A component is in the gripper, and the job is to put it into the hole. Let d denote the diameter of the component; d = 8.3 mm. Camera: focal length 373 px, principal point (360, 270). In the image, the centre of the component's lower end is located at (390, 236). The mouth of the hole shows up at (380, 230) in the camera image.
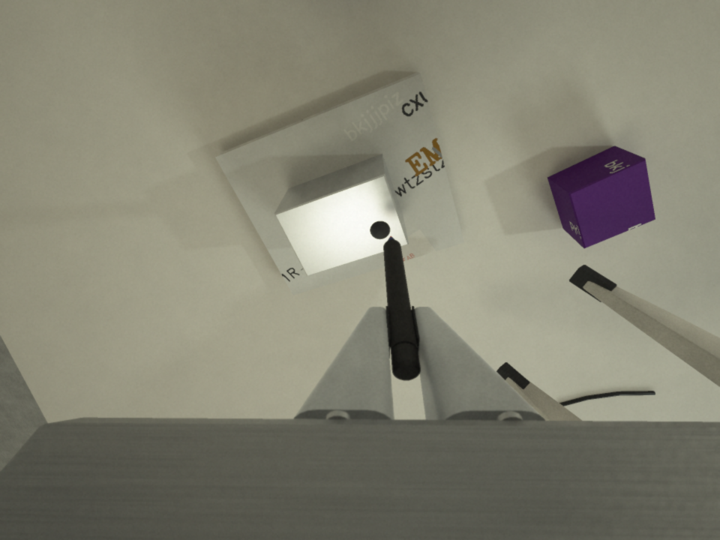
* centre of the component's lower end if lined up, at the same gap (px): (380, 241)
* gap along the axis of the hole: 12.7 mm
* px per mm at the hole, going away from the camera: 1.7
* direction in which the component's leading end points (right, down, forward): [0.02, -0.52, 0.86]
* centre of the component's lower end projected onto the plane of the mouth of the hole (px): (389, 225)
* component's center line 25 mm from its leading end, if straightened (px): (393, 261)
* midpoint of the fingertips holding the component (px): (399, 315)
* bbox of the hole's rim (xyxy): [369, 220, 390, 239]
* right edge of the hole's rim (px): (390, 229)
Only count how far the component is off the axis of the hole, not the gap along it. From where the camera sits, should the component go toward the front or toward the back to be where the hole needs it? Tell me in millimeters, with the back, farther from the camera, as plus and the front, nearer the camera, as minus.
+2.0 mm
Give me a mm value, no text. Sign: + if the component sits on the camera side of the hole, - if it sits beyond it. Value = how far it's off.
2.0
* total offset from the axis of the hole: 5.5 mm
